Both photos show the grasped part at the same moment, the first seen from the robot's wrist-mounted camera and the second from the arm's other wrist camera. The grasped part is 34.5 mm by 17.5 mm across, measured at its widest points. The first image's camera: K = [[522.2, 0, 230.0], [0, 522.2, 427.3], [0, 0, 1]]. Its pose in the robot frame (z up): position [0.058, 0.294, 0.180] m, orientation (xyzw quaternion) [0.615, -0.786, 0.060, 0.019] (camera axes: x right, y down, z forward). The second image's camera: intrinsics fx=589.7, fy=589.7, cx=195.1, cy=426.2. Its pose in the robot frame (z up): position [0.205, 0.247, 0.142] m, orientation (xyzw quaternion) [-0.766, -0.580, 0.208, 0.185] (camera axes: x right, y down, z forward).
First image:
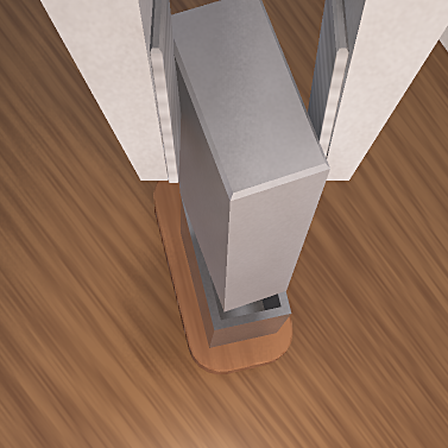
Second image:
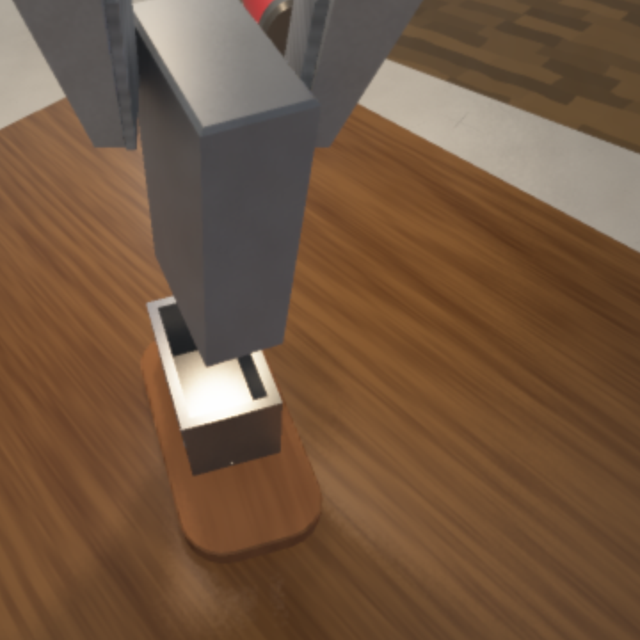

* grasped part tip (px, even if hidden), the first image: (232, 243)
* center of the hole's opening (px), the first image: (236, 255)
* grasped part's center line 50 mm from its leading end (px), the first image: (243, 107)
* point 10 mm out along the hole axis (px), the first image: (240, 241)
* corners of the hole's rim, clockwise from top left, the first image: (191, 204), (251, 192), (281, 306), (220, 320)
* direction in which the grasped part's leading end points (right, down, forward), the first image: [-0.03, 0.12, 0.99]
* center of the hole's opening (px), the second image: (209, 349)
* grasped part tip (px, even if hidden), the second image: (215, 299)
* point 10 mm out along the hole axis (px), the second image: (205, 321)
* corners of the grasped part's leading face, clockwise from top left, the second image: (159, 258), (222, 240), (277, 344), (208, 366)
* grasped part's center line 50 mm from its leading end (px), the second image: (215, 76)
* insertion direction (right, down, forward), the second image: [0.10, 0.52, 0.85]
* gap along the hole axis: 14.2 mm
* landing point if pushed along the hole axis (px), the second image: (220, 340)
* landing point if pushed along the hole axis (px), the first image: (227, 263)
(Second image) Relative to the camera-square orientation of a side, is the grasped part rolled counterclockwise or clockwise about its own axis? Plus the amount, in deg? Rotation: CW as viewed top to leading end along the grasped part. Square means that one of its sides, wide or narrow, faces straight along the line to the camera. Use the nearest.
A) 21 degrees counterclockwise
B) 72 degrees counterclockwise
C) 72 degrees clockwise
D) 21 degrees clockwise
A
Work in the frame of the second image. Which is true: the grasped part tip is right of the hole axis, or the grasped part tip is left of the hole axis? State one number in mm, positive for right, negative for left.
+2.9
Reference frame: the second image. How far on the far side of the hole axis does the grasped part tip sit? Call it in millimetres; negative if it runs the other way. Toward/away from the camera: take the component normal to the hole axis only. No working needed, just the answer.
+2.4
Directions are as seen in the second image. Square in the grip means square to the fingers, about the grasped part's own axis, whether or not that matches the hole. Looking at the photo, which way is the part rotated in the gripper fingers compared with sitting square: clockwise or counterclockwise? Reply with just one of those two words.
counterclockwise
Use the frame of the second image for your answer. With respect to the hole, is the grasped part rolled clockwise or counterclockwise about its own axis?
counterclockwise
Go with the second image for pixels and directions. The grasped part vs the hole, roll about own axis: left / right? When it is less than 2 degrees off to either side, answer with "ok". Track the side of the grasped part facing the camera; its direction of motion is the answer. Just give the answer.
right
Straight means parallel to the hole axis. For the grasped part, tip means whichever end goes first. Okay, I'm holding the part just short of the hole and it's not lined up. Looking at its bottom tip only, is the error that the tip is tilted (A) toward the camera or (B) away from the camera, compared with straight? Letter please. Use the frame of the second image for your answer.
B
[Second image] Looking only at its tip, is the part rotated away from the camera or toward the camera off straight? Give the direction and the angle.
Away from the camera, 3°
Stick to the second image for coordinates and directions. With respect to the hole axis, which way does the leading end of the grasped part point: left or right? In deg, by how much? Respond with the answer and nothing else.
left, 4 degrees
